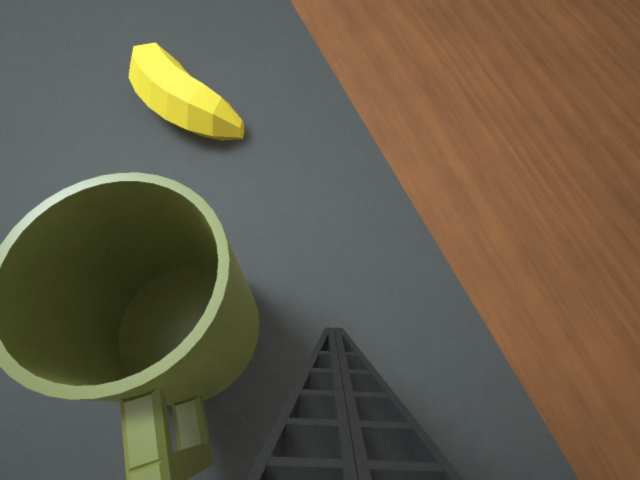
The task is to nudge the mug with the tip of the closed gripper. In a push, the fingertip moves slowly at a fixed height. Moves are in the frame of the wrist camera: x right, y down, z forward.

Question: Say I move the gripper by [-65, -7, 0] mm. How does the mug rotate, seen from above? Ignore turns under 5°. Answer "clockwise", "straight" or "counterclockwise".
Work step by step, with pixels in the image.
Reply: The push goes from [333, 334] to [171, 317].
In the image, it goes mostly left.
The center of mass is at [165, 324]. Projected to the push's height, it's at [154, 317].
The push's line passes through the center of mass.
Pushing left, through the center of mass, slides it with almost no turn.
Answer: straight

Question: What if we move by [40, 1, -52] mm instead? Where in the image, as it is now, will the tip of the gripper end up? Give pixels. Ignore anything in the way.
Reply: [492, 387]

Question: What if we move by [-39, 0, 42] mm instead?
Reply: [253, 314]

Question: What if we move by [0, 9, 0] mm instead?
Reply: [333, 356]

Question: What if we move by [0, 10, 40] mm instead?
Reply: [330, 335]

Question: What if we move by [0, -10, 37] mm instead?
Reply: [330, 295]

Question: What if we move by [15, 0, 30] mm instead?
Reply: [362, 318]

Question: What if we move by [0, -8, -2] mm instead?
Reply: [333, 315]
